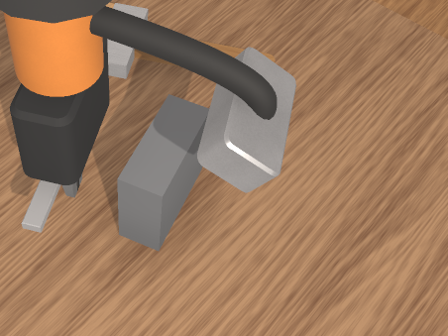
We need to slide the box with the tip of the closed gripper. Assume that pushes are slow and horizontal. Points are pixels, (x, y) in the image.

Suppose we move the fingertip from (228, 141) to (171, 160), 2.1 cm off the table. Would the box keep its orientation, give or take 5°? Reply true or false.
false

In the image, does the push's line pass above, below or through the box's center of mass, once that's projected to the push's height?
Above it

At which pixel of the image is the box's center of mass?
(163, 173)

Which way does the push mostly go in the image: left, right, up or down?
left
